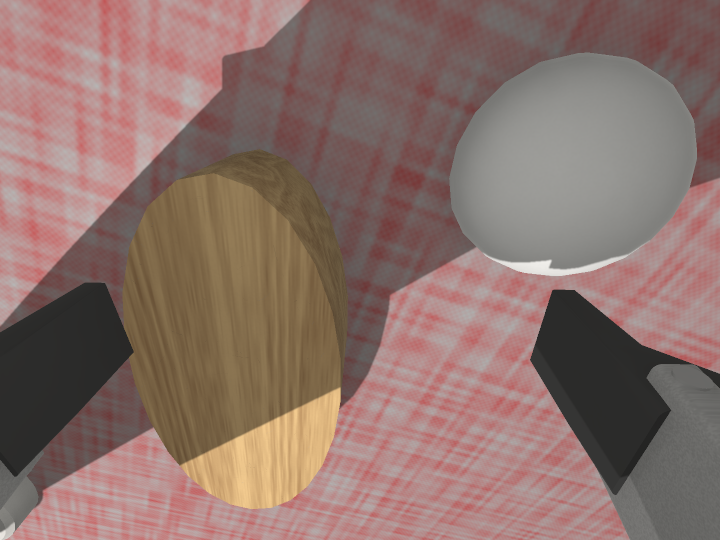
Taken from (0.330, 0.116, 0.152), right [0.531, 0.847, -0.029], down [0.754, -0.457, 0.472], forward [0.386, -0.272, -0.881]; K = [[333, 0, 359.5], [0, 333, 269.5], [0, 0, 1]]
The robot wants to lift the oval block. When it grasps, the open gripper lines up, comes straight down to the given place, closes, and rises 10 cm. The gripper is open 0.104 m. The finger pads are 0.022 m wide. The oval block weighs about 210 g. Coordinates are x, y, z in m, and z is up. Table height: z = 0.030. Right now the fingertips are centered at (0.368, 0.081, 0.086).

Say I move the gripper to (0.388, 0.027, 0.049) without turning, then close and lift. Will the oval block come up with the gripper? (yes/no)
yes

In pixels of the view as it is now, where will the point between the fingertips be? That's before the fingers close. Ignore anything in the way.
(258, 354)

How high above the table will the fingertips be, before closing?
0.019 m
